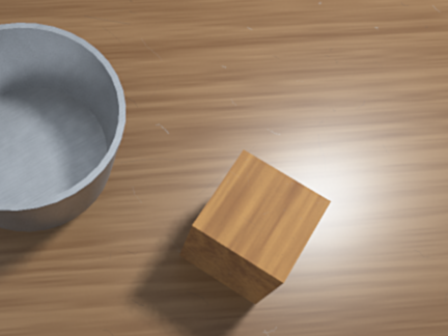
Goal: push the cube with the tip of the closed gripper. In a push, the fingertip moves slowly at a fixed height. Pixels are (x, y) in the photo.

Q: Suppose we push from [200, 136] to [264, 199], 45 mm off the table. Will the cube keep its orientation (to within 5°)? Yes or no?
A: No
